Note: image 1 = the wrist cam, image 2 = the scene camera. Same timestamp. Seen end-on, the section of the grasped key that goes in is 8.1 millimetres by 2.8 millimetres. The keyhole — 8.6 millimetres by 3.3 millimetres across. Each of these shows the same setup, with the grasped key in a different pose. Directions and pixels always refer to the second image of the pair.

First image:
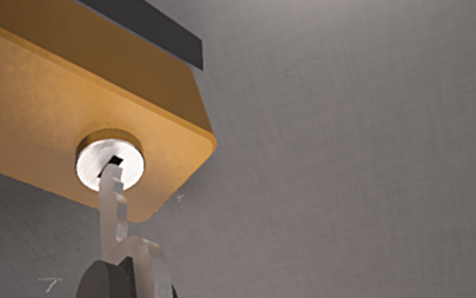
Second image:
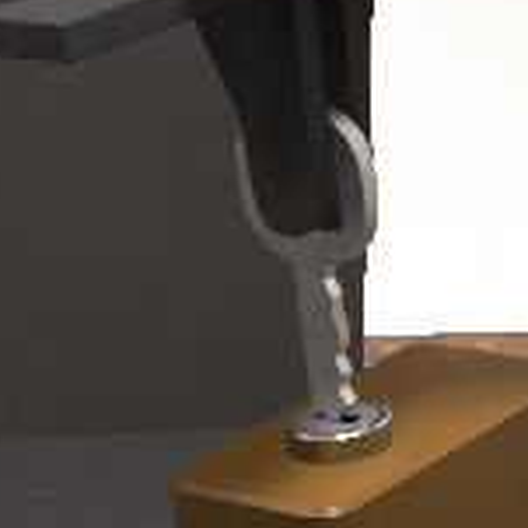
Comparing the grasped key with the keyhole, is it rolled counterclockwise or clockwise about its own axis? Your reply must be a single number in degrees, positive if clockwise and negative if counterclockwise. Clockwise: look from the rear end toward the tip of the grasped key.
0

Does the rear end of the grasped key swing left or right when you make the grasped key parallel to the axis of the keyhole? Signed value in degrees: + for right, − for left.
0

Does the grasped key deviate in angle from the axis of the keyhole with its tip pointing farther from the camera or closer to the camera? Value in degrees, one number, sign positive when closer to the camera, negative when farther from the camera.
0

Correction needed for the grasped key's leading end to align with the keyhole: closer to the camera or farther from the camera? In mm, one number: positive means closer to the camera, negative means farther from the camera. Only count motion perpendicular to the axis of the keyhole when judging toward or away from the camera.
0.0

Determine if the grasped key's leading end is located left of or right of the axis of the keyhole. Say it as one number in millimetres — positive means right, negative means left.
0.0

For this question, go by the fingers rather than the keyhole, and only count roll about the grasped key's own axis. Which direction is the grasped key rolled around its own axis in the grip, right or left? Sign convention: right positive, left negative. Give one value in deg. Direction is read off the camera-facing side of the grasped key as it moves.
0

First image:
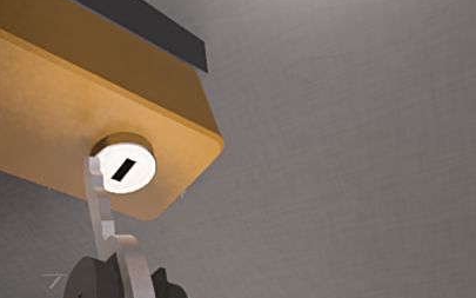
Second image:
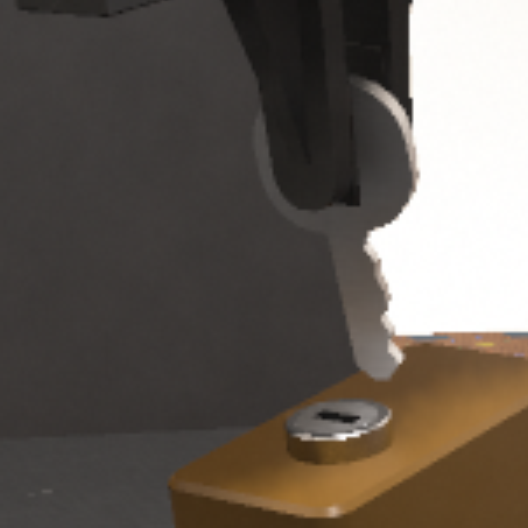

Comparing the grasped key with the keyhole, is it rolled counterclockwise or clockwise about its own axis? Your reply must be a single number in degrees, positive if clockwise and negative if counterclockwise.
-19

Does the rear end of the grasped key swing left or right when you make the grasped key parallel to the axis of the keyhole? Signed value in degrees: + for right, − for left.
5

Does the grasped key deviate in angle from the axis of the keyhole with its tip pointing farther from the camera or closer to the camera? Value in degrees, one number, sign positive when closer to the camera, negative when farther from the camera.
-5

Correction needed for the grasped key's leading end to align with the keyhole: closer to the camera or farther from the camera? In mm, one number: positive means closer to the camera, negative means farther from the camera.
7.7

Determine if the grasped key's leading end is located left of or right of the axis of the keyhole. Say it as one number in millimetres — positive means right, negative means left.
8.9

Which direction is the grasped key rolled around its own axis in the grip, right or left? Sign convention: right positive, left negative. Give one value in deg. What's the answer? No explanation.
19

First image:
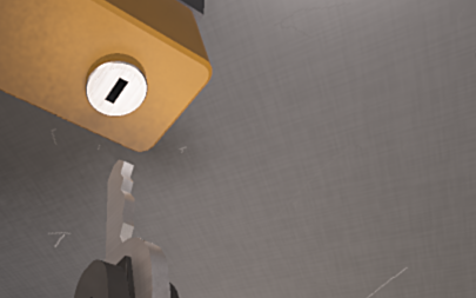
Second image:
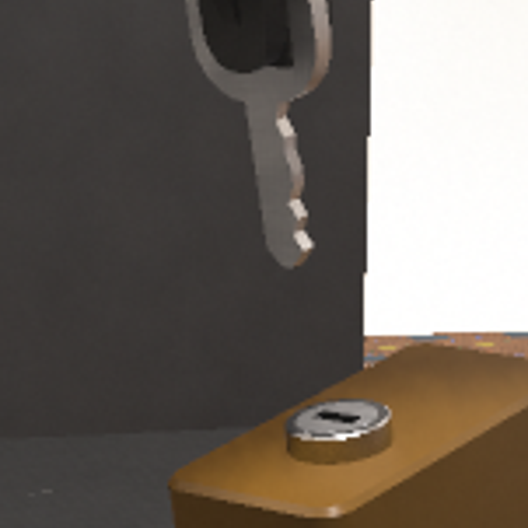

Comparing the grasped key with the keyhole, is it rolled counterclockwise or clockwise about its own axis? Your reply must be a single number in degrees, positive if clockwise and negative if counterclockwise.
0

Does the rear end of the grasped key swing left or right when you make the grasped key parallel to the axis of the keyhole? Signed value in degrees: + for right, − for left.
1

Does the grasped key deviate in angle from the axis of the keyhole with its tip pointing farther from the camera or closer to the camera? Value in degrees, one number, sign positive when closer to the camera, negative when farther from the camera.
3

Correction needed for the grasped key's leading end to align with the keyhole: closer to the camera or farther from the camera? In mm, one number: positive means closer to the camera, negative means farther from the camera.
0.6

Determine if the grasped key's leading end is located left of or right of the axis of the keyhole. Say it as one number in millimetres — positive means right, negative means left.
-4.0

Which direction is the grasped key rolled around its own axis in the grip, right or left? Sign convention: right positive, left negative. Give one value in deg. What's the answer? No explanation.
0

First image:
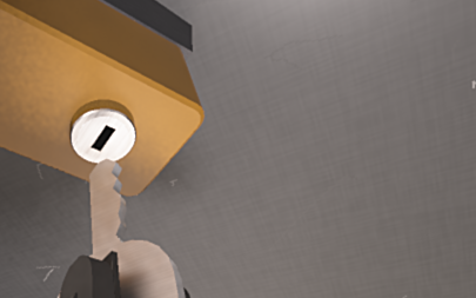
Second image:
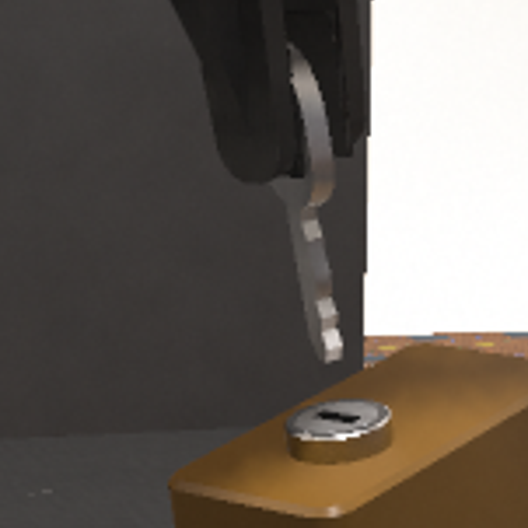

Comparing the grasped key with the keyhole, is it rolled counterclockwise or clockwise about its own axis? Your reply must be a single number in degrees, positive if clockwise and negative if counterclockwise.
28

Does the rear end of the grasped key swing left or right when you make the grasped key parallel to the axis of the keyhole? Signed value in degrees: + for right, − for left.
3

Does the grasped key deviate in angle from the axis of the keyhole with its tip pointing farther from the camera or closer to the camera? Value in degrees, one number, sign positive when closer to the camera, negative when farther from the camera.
0

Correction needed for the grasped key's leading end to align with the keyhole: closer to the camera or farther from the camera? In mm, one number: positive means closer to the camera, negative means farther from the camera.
0.0

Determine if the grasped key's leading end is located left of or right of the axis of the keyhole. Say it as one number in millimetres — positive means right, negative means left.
0.0

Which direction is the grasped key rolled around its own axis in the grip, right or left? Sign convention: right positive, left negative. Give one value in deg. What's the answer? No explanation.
-28

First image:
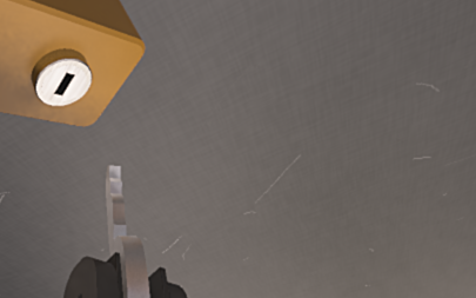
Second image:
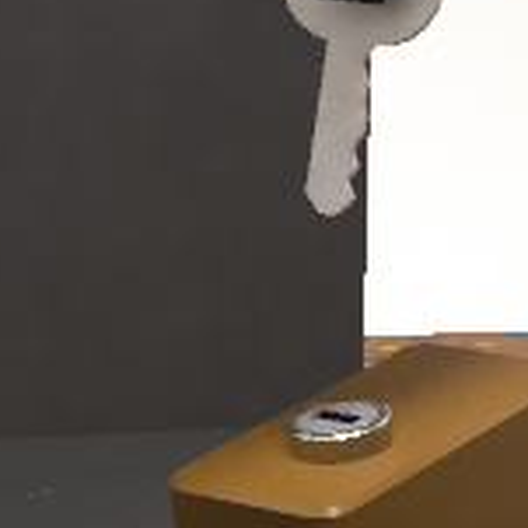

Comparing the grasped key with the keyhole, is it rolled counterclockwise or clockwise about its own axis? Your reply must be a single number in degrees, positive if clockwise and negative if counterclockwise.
-23

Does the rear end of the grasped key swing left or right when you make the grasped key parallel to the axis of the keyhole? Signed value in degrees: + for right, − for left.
-16

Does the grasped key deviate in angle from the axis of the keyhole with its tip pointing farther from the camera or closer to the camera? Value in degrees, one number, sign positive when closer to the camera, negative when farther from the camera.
14

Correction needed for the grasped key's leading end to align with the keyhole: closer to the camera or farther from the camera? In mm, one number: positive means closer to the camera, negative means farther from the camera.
-3.1

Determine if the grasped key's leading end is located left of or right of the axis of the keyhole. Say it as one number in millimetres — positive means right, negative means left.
2.9

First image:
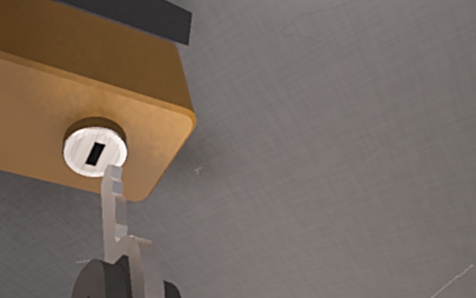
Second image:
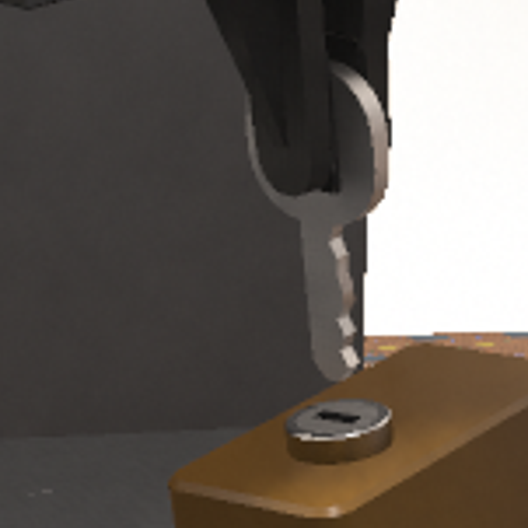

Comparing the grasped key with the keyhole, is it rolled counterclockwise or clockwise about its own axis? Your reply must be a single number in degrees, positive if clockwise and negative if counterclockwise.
1

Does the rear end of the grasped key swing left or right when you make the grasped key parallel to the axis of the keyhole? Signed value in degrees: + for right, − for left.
-2

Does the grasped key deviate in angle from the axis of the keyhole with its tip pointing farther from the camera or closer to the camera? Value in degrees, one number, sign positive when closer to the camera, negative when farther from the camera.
-2

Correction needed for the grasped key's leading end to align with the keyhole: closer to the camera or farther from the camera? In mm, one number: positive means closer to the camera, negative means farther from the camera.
-4.7

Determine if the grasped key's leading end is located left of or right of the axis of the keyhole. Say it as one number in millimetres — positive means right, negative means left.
1.0

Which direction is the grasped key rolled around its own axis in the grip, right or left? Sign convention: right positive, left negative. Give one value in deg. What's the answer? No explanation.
9
